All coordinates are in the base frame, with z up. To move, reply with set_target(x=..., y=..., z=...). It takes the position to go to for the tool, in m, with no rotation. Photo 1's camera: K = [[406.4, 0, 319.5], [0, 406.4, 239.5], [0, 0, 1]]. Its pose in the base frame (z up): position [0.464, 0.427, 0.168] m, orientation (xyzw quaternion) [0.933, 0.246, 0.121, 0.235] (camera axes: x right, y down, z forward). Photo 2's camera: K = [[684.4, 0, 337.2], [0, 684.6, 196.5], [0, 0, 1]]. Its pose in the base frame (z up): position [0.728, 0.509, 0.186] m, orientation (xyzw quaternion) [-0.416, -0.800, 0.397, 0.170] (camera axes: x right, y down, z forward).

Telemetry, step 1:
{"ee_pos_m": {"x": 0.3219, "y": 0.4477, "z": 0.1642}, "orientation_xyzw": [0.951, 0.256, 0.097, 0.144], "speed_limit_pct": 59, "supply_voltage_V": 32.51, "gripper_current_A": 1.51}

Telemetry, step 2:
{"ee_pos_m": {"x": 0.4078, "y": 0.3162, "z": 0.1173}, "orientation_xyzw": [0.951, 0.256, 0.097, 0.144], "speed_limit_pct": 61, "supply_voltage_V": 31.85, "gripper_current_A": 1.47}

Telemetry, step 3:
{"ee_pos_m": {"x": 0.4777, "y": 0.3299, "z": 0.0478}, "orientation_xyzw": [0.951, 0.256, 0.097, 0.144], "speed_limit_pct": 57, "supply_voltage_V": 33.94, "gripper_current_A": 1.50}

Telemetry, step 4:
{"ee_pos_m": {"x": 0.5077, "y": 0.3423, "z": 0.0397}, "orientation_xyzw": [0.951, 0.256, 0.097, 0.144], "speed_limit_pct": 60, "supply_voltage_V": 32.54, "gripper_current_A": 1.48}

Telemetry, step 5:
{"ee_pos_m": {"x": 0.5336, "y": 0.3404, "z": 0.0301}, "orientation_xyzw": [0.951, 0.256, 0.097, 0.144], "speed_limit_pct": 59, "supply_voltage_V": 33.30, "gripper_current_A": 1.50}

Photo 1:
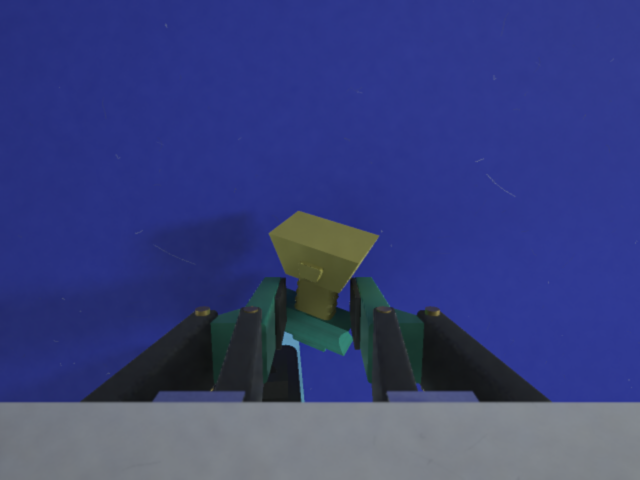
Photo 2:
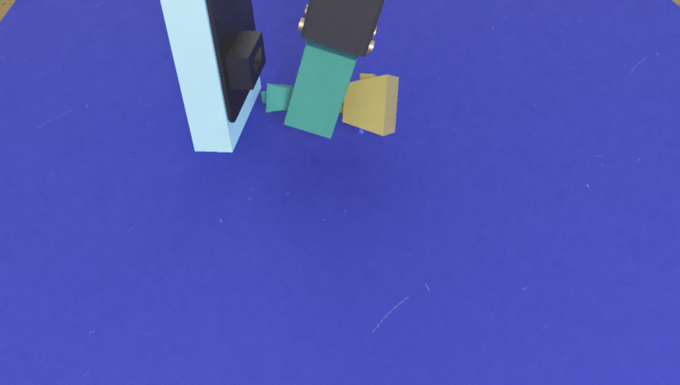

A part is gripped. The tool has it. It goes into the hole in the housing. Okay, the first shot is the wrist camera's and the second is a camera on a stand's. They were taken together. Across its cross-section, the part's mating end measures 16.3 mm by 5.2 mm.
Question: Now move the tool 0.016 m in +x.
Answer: set_target(x=0.5496, y=0.3404, z=0.0301)
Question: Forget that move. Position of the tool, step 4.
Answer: {"x": 0.5077, "y": 0.3423, "z": 0.0397}
